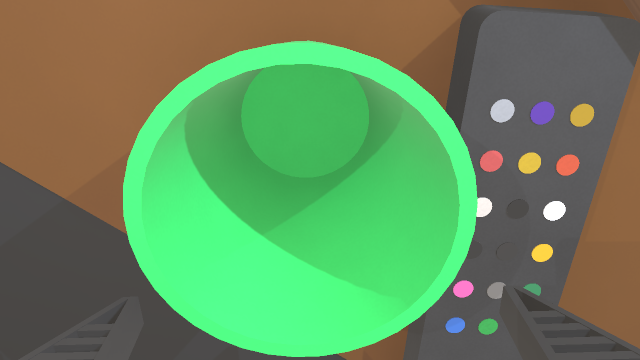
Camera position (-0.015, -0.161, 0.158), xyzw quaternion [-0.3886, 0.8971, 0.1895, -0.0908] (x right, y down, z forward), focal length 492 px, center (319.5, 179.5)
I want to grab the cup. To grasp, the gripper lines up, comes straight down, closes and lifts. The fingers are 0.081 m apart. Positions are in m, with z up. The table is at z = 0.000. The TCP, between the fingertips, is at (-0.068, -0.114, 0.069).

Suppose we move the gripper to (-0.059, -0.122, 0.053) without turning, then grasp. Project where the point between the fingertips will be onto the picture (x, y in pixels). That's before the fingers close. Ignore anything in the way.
(316, 222)

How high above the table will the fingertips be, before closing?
0.053 m

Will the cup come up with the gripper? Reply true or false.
true

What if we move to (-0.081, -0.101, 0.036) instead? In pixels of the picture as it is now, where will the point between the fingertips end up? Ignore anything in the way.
(315, 282)
